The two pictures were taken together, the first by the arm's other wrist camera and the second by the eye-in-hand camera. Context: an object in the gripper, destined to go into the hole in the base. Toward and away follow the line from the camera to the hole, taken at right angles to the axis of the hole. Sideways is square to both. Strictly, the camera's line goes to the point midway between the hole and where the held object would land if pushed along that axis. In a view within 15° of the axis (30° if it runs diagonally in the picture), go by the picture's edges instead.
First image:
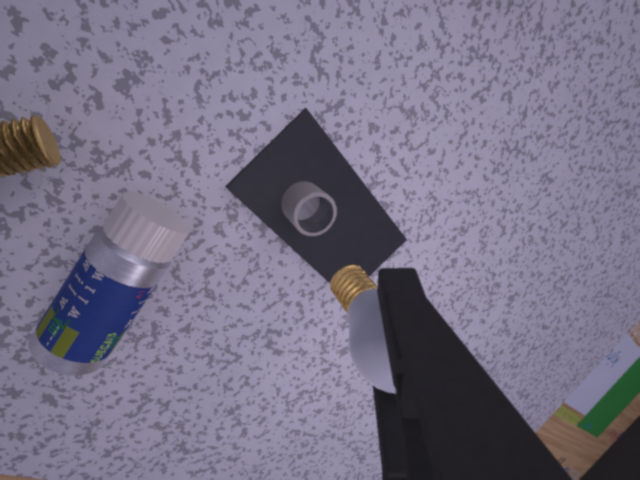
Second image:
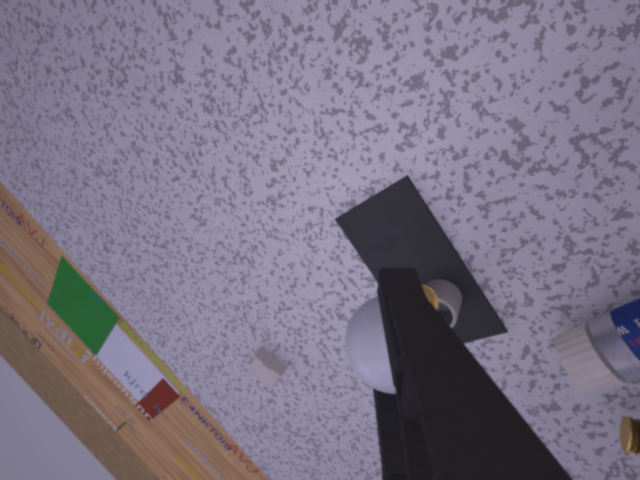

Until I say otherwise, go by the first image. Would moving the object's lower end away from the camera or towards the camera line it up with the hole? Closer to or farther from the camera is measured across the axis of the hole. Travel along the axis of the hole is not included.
Towards
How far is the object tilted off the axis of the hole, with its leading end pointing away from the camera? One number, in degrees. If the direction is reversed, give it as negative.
-8.7
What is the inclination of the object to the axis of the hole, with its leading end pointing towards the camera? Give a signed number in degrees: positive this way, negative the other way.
+8.7
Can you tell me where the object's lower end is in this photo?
(346, 279)
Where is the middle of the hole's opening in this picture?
(315, 215)
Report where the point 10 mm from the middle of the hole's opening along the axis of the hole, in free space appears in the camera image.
(326, 225)
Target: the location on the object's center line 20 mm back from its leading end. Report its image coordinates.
(376, 317)
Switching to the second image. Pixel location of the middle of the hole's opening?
(435, 315)
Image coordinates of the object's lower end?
(420, 300)
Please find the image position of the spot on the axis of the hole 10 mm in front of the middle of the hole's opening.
(430, 329)
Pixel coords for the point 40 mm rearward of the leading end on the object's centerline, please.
(381, 358)
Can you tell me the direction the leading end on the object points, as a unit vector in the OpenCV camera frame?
[0.49, -0.27, 0.83]
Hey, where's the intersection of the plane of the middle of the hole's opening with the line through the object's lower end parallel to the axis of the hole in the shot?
(431, 275)
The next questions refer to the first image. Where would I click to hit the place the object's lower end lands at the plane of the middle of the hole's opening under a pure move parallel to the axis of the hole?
(325, 256)
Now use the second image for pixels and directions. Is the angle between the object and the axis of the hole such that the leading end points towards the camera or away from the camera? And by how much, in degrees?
Away, 7.9°
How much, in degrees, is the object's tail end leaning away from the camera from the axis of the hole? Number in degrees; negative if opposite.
-7.9
